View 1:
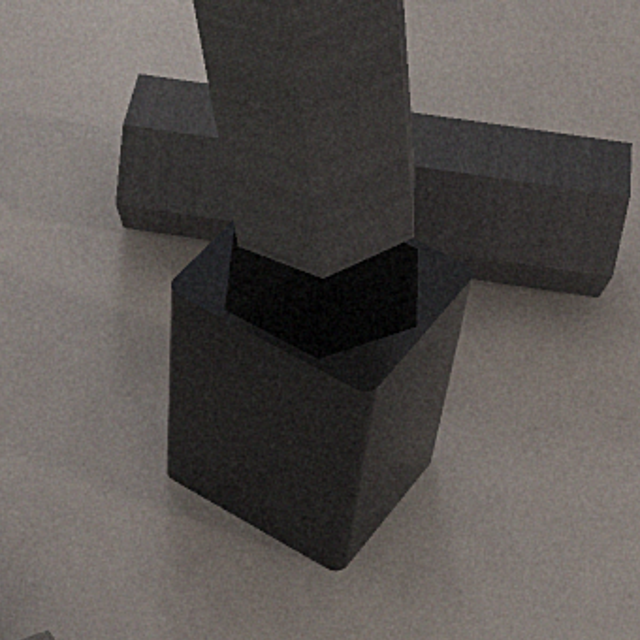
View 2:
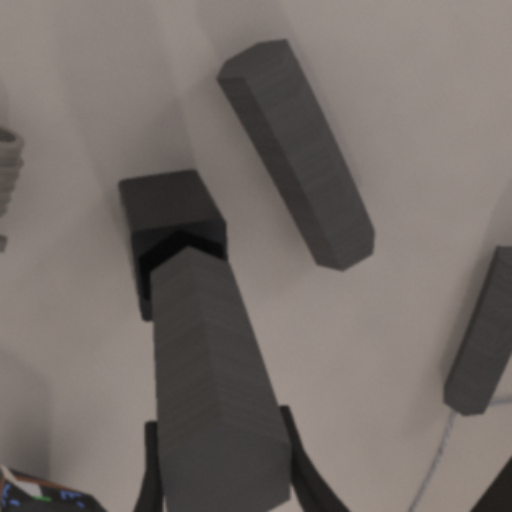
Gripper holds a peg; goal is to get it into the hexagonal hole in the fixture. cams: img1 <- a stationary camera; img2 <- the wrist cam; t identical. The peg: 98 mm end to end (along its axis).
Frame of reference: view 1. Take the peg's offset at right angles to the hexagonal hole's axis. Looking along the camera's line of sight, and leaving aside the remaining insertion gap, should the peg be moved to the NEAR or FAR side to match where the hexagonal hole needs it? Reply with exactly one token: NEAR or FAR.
NEAR
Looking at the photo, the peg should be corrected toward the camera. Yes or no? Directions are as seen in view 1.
Yes
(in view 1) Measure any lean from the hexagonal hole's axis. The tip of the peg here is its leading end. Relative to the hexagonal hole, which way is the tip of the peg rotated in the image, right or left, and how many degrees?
Right, 10.5 degrees
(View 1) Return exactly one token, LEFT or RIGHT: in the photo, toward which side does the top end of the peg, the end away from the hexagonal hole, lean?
LEFT
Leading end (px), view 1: (327, 206)
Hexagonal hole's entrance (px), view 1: (323, 278)
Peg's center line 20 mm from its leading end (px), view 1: (314, 105)
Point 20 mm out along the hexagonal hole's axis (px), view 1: (334, 185)
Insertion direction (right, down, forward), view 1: [-0.04, 0.59, 0.81]
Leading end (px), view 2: (192, 288)
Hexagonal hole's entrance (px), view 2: (182, 272)
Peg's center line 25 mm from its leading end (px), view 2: (198, 321)
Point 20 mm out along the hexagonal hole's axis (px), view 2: (193, 301)
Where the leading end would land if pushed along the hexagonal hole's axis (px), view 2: (185, 268)
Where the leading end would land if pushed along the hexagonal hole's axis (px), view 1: (319, 271)
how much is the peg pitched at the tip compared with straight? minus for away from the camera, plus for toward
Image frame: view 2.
-9.8°
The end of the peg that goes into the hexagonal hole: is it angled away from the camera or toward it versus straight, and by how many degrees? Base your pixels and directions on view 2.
Away from the camera, 9.8°
